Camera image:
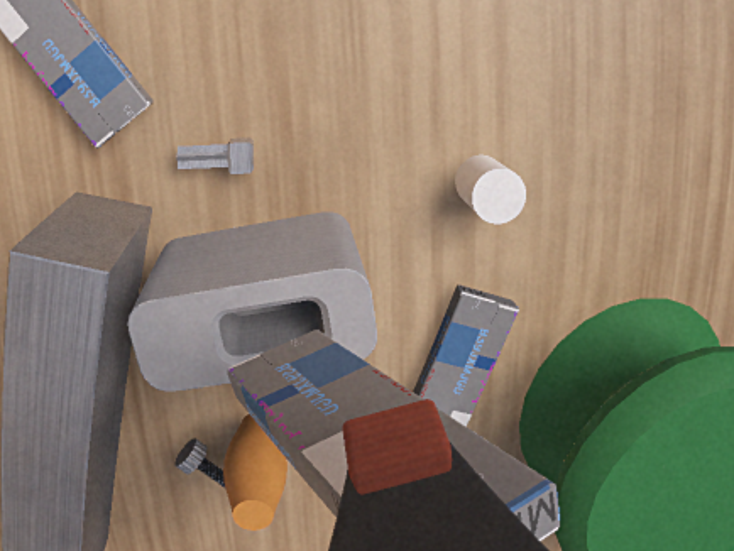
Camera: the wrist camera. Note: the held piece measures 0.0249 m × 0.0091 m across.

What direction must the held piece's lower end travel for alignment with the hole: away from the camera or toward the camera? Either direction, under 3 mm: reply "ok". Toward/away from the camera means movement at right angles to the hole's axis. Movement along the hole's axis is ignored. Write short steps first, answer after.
Tip at x=278, y=364, hole at x=271, y=331
Gap along the axis ≈ 30.5 mm
Pushed straight in, it lands at x=278, y=313
Its miss has a component of 18.4 px toward the camera
Scale that way ≈ 3.22 px/mm
Offset = 18.4 / 3.22 = 5.7 mm
Answer: away
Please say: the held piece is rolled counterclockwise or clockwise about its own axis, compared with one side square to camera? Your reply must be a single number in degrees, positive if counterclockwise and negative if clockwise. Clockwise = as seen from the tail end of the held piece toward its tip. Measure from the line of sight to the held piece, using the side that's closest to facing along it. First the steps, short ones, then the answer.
Across its tip, its midline runs from x=232, y=384 to x=321, y=344
Square to the camera, that would run from x=244, y=401 to x=311, y=327
So it's rolled about 27° clockwise
Answer: -27
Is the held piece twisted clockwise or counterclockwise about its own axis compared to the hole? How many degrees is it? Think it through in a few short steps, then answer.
Across its tip, its midline runs from x=232, y=384 to x=321, y=344
Matched to the hole, that would run from x=231, y=379 to x=323, y=349
So it's rolled about 6° counterclockwise
Answer: counterclockwise, 6°
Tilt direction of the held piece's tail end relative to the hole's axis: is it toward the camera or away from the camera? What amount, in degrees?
toward, 10°
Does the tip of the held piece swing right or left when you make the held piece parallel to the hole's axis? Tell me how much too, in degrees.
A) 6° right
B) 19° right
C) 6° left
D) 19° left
B
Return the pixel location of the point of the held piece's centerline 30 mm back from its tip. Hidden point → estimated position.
x=327, y=408
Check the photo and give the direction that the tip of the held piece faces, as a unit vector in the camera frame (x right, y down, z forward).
[-0.34, -0.17, 0.93]
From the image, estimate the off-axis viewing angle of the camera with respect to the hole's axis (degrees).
25°
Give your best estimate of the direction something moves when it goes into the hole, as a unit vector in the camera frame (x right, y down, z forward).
[0.00, -0.34, 0.94]
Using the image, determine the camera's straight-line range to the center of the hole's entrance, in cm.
19.7 cm
